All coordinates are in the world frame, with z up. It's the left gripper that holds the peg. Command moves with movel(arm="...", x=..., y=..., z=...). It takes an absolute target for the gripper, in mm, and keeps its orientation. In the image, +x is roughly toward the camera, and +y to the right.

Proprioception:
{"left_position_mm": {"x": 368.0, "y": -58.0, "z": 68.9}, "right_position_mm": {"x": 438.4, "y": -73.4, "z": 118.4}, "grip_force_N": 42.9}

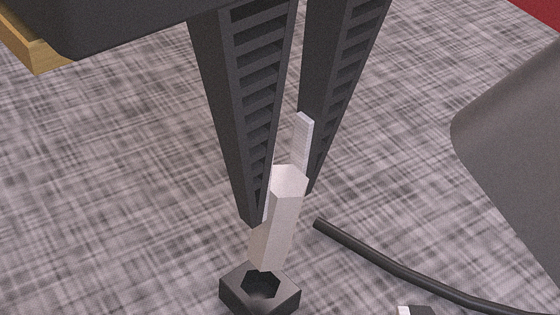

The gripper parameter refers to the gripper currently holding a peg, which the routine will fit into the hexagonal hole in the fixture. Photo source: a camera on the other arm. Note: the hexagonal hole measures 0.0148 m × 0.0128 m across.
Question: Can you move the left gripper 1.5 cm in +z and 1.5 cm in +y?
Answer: movel(arm="left", x=368.0, y=-43.0, z=83.9)
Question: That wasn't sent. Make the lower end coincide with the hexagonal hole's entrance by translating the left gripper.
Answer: movel(arm="left", x=367.7, y=-59.1, z=51.8)
